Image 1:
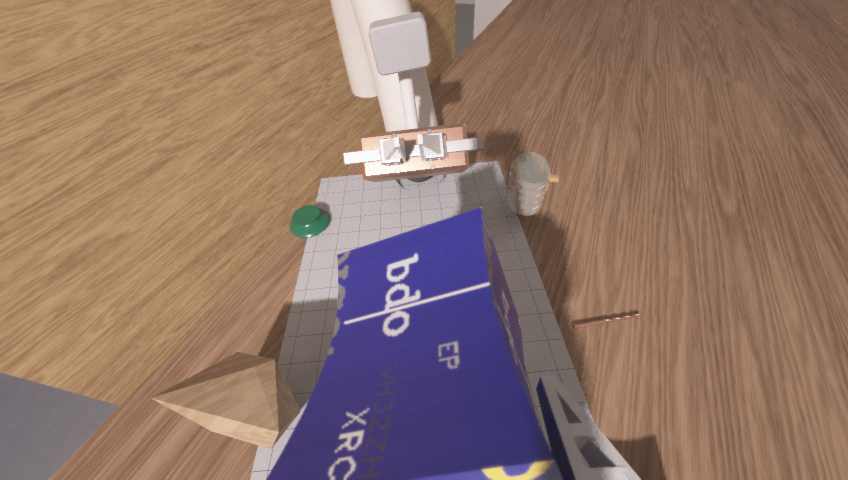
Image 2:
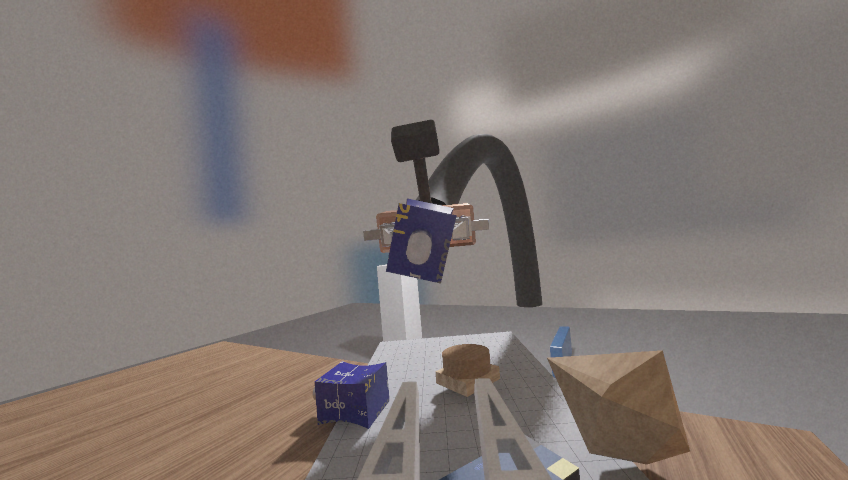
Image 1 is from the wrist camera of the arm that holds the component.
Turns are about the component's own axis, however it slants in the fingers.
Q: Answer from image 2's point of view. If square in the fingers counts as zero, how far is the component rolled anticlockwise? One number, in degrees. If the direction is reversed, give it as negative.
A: -18
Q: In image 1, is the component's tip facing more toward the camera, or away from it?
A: away
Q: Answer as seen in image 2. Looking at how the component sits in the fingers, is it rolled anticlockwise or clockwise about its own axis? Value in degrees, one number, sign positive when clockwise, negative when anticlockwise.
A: 18
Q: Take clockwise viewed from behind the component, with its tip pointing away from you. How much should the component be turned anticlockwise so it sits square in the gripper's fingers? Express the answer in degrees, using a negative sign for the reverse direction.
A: -18
